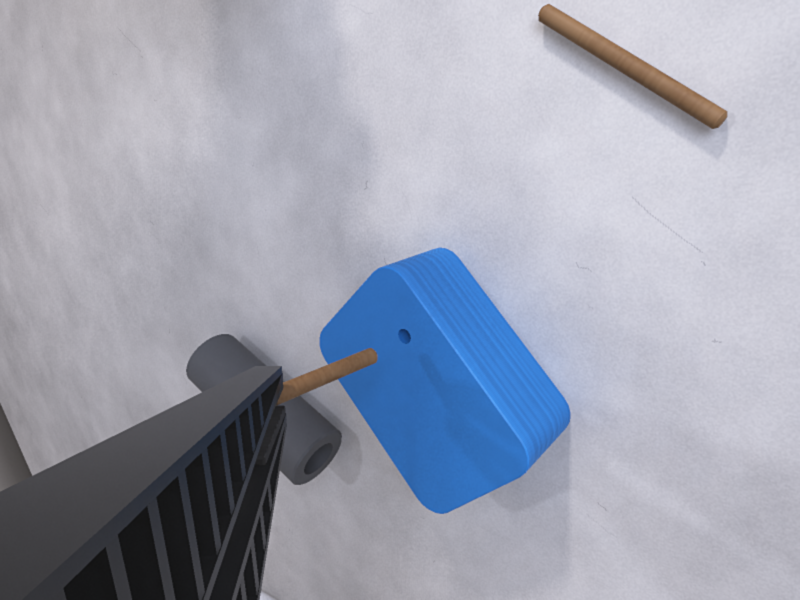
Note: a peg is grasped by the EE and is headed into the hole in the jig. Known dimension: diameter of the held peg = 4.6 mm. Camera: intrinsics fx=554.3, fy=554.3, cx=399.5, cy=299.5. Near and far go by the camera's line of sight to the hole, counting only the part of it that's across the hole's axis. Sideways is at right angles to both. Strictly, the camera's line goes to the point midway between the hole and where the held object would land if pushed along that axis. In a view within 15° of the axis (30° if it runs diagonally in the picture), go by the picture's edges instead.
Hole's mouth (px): [404, 336]
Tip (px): [373, 354]
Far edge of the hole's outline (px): [399, 338]
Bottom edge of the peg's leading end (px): [376, 359]
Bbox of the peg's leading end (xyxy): [370, 349, 377, 359]
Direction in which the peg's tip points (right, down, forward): [0.71, -0.24, 0.66]
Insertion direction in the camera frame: [0.62, -0.27, 0.74]
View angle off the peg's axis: 53.0°
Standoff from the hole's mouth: 15.5 mm
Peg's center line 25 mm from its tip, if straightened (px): [308, 389]
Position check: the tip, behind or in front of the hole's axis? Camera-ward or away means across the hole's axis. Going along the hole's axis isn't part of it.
In front
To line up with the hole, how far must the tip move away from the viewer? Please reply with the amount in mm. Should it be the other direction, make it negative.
0.9
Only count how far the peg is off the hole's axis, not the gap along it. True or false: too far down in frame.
True
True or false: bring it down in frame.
False
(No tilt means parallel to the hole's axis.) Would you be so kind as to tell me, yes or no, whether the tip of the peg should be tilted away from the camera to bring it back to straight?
Yes
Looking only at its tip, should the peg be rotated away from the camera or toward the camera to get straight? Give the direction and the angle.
Away from the camera, 5.8°
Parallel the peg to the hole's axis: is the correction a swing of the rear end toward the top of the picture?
No
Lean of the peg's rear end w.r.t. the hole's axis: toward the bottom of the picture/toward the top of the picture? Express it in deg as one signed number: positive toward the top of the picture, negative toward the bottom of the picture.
3.9
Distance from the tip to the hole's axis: 1.2 mm
